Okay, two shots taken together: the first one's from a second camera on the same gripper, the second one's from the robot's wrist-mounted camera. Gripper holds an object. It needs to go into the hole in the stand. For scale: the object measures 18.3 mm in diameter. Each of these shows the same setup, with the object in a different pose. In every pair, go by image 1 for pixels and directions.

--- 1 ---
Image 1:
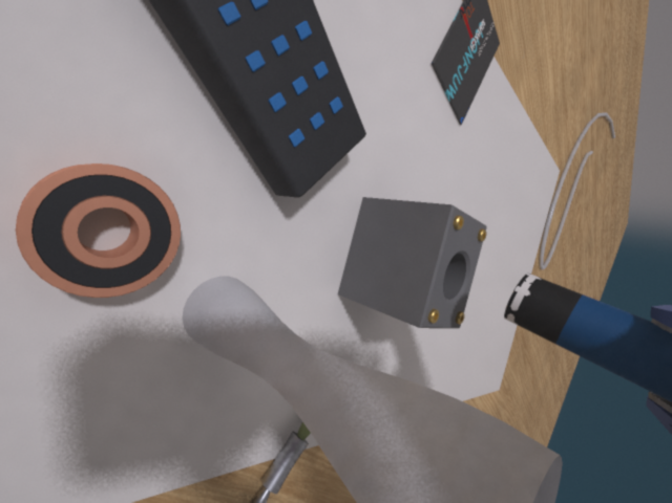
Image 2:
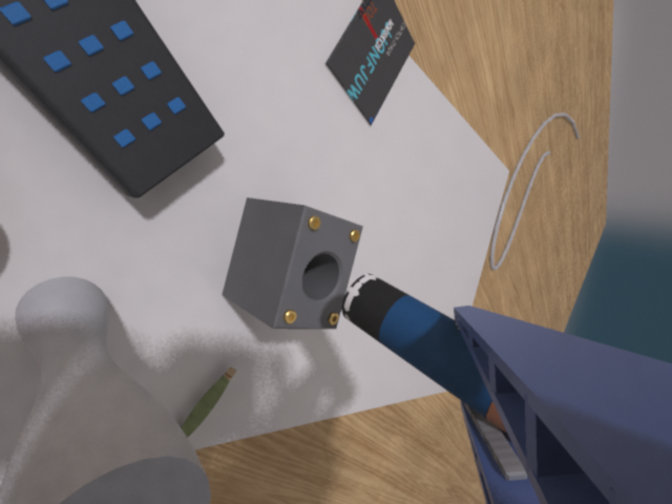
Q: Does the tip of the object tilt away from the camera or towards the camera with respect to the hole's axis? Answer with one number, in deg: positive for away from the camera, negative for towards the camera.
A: -6
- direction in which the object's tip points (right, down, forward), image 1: [-0.69, -0.37, 0.62]

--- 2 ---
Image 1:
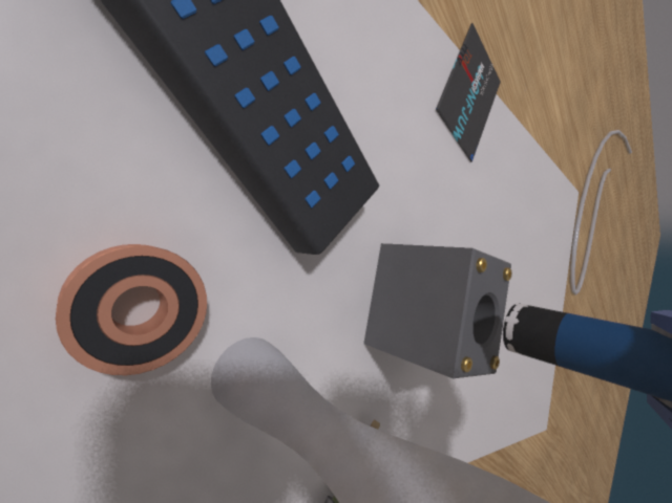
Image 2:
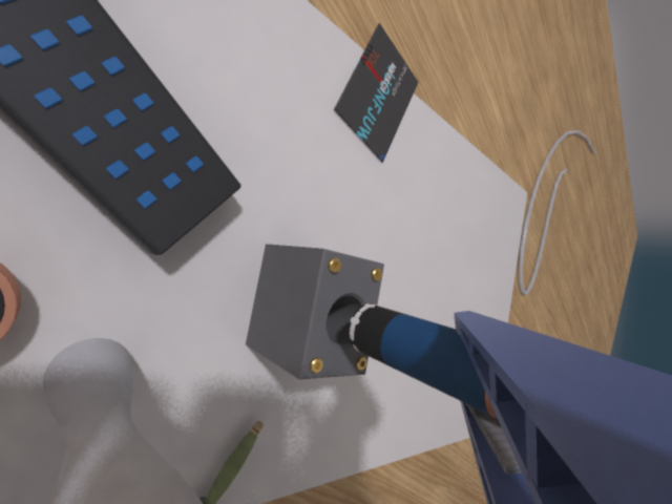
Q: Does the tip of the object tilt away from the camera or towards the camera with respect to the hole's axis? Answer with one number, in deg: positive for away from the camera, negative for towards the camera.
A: 2
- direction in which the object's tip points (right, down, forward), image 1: [-0.61, -0.08, 0.79]

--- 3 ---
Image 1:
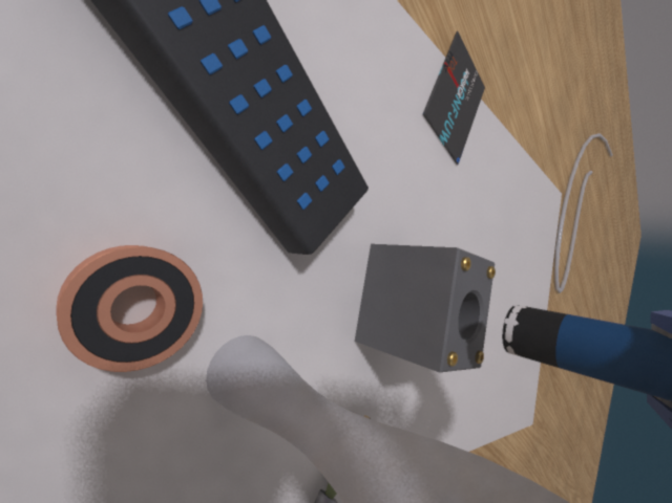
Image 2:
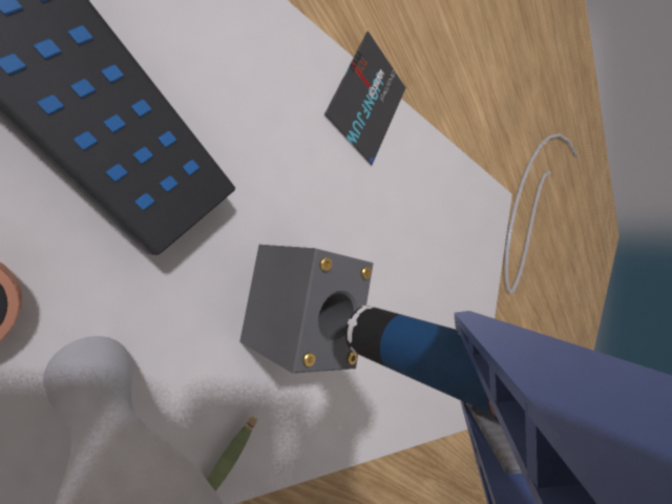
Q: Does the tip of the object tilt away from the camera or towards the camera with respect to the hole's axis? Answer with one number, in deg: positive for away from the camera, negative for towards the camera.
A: 1
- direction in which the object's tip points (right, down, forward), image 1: [-0.64, -0.07, 0.76]
